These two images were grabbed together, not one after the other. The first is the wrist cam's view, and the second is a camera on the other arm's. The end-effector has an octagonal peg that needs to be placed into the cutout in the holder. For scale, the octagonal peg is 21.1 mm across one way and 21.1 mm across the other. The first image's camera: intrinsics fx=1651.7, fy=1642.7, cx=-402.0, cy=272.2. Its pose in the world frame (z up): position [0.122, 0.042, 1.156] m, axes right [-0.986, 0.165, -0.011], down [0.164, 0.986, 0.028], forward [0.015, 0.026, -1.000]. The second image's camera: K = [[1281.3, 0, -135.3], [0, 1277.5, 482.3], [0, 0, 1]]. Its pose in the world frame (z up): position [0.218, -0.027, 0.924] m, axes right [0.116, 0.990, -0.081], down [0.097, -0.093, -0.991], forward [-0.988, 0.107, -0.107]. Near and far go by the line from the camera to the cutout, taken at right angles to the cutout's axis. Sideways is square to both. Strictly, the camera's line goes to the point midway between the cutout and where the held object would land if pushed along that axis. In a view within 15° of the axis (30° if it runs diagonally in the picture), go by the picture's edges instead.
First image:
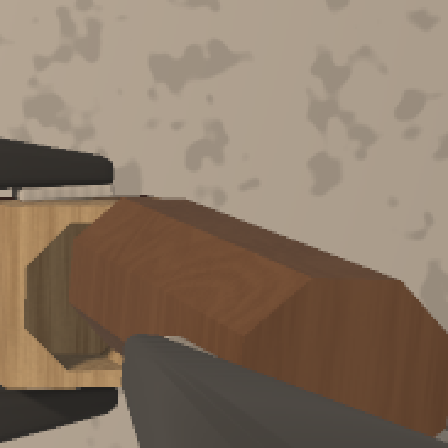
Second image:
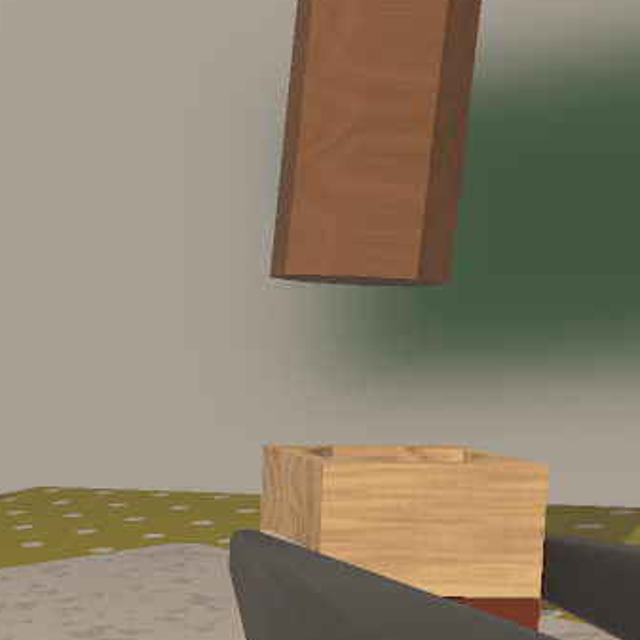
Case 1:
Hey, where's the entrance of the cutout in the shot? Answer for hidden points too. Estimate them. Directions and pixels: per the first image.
[100, 297]
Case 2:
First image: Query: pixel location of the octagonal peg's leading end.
[147, 273]
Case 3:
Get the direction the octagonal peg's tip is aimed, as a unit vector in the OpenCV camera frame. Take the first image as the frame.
[0.02, -0.17, 0.98]
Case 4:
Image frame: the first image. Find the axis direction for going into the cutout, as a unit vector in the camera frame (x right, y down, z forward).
[0.02, -0.11, 0.99]
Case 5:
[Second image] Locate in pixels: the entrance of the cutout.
[394, 453]
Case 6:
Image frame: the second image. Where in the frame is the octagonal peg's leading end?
[356, 280]
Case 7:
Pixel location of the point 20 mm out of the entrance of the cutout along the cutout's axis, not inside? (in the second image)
[400, 307]
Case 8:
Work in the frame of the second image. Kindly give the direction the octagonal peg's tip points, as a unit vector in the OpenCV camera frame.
[-0.06, 0.99, 0.12]
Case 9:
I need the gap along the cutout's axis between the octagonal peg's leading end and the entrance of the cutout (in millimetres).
23.6
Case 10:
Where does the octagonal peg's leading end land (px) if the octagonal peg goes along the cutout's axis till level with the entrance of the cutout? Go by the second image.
[349, 453]
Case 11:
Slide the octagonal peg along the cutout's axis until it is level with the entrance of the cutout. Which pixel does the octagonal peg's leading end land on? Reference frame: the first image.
[98, 256]
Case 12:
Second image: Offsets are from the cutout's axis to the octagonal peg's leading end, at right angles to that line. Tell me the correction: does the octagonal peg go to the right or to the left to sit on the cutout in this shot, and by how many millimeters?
To the right, 5.8 millimeters
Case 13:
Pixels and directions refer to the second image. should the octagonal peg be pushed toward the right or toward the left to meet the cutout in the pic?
toward the right
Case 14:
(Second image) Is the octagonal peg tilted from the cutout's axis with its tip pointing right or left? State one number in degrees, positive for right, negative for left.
-3
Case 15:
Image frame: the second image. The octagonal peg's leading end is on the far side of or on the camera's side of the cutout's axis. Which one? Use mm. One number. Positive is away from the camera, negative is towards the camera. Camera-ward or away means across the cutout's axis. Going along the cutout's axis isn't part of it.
-2.4
